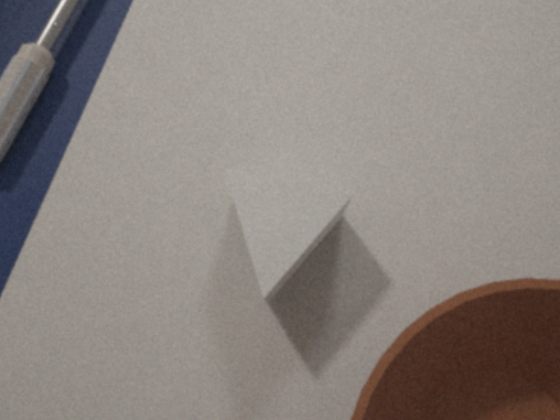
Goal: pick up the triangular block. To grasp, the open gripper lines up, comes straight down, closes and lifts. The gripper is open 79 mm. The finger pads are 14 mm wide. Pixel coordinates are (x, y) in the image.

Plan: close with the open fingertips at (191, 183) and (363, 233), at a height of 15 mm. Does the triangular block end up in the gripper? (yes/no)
yes
